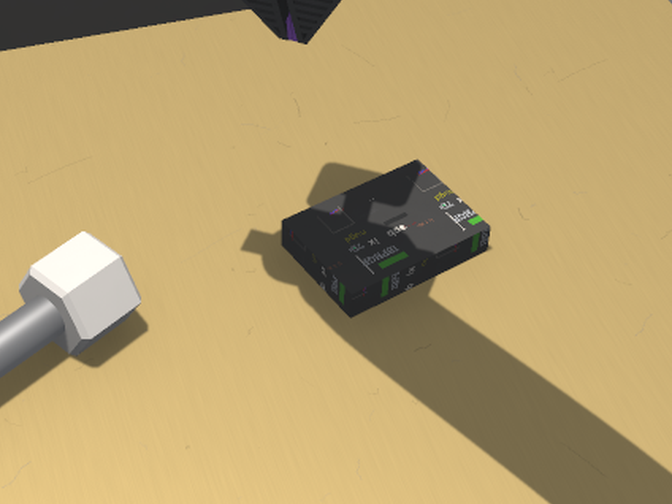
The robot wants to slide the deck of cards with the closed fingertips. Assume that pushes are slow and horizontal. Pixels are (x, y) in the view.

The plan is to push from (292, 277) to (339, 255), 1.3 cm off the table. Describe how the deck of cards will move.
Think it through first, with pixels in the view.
In the view, it goes mostly right.
The center of mass is at (385, 235).
The push's line passes through the center of mass.
Pushing right, through the center of mass, slides it with almost no turn.
Answer: It slides along with almost no turn.
